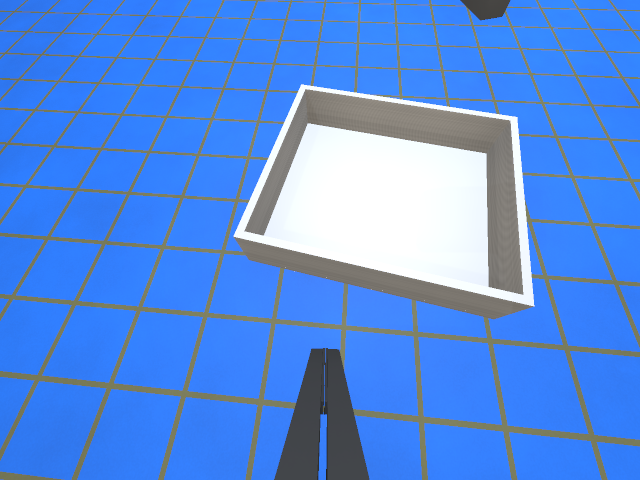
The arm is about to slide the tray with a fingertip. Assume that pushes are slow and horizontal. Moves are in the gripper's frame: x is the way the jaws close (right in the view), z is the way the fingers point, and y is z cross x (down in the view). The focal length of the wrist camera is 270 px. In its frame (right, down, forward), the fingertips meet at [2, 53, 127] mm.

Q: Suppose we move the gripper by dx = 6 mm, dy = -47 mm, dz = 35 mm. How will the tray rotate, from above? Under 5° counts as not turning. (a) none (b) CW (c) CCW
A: b

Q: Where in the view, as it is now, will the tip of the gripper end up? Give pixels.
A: [339, 241]

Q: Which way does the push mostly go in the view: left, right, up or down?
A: up

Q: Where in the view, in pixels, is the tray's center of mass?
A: [383, 192]
